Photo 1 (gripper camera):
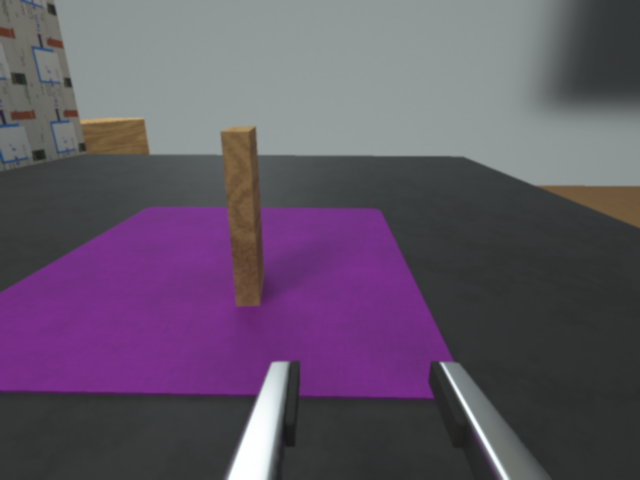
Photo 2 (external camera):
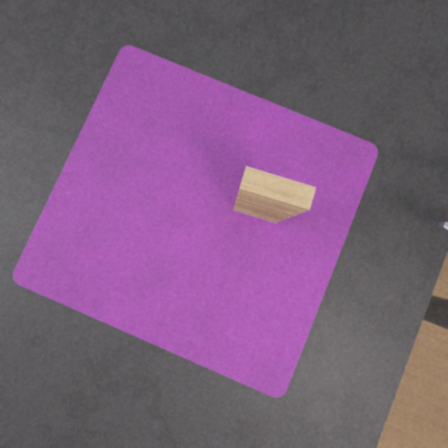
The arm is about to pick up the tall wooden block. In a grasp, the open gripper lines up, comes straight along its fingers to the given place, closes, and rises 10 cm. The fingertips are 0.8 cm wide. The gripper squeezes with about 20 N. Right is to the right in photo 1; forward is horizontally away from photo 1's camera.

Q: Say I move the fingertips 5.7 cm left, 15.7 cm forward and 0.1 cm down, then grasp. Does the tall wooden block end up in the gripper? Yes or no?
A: Yes
